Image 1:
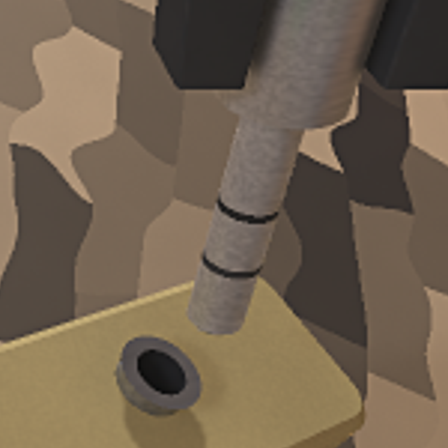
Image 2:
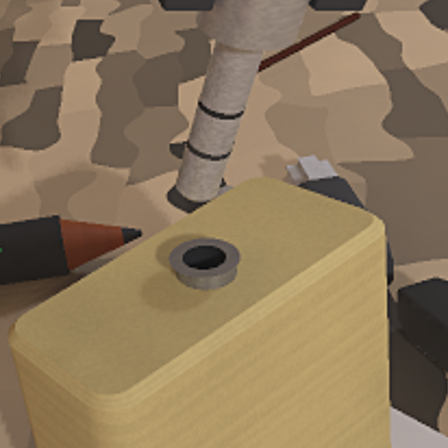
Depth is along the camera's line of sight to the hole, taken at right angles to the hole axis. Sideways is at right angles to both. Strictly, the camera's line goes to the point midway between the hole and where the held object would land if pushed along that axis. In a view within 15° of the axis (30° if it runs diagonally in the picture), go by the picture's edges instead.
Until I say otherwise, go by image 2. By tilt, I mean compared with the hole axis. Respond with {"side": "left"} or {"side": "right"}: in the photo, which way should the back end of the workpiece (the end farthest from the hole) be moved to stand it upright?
{"side": "left"}
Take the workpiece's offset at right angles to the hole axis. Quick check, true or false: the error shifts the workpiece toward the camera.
False
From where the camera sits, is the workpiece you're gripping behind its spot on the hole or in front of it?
Behind
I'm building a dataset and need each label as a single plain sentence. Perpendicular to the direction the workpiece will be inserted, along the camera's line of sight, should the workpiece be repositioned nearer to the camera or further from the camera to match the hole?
It should be repositioned nearer to the camera.
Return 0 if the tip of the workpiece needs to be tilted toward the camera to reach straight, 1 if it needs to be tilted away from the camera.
0
